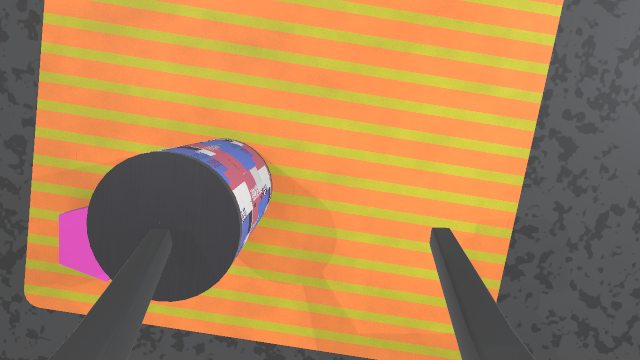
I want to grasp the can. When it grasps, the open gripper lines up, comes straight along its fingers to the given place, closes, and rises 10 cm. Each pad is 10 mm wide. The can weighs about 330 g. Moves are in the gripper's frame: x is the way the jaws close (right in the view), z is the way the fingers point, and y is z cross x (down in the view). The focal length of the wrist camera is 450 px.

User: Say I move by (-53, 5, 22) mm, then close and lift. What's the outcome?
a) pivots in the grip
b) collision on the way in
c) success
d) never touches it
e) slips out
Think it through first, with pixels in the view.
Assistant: Open fingertips: (69, 215) and (301, 213)
Their height above the table: 111 mm
Way in: clear.
The fingers overlap it by 15 mm from their tips.
Width at the pads: 65 mm
Once gripped, the pads press on it head-on.
Weight: about 330 g
Center of mass: (201, 202)
The pads can hold that.
Answer: c

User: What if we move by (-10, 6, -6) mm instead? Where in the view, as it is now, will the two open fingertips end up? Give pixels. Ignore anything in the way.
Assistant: (145, 259) and (407, 257)

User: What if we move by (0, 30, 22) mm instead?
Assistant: (195, 255) and (413, 253)

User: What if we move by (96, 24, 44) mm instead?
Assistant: (389, 216) and (594, 214)

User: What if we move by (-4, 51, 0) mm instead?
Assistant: (182, 321) and (408, 320)

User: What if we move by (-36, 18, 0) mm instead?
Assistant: (94, 269) and (340, 268)

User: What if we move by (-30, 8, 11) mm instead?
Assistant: (111, 236) and (352, 234)

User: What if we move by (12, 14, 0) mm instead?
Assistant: (206, 261) and (456, 260)

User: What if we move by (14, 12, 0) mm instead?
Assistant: (210, 259) and (461, 257)
